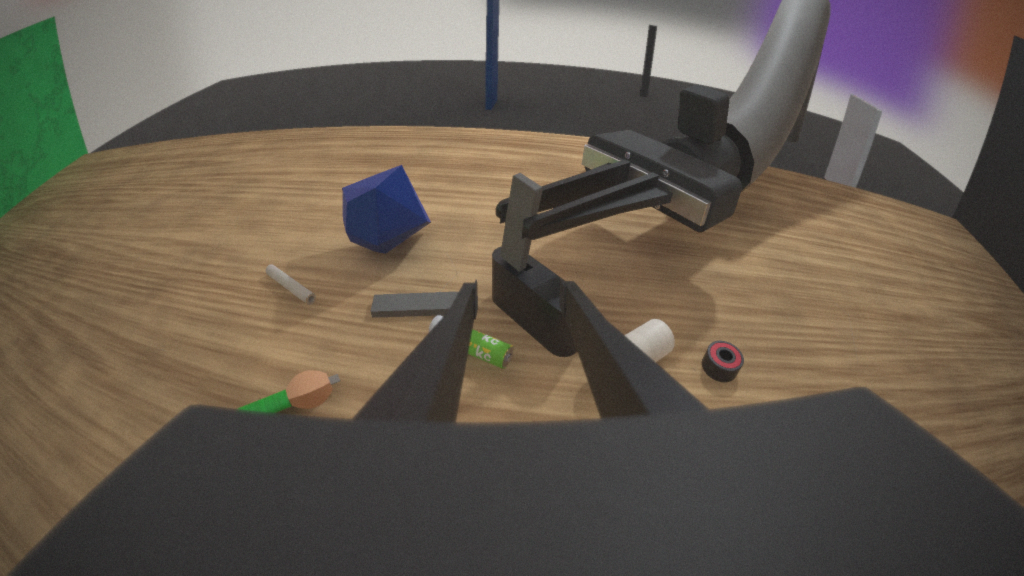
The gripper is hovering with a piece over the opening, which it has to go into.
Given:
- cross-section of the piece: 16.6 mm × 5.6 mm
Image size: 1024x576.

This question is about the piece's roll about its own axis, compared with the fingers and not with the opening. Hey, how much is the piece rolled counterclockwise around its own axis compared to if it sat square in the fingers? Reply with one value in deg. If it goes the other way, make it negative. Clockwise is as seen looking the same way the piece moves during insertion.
+5

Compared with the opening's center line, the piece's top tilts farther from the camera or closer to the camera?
closer

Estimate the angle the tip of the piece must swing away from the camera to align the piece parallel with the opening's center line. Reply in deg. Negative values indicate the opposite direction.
-7

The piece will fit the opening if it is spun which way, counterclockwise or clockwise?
clockwise

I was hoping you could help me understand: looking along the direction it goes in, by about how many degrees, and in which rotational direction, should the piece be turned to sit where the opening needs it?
5° clockwise

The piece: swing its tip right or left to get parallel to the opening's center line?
right

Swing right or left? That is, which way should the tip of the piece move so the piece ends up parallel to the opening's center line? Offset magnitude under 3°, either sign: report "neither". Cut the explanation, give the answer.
right
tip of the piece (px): (512, 262)
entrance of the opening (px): (520, 262)
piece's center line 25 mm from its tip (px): (518, 230)
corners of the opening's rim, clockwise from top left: (507, 257), (515, 254), (533, 267), (525, 271)
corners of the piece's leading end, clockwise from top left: (499, 256), (506, 252), (525, 268), (519, 272)
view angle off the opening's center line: 54°
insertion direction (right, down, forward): [-0.03, 0.77, 0.64]
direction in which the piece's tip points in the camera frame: [-0.13, 0.68, 0.73]
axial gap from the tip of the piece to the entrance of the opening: 0.15 cm
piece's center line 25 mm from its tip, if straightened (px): (514, 226)
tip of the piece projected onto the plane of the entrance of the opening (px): (512, 264)
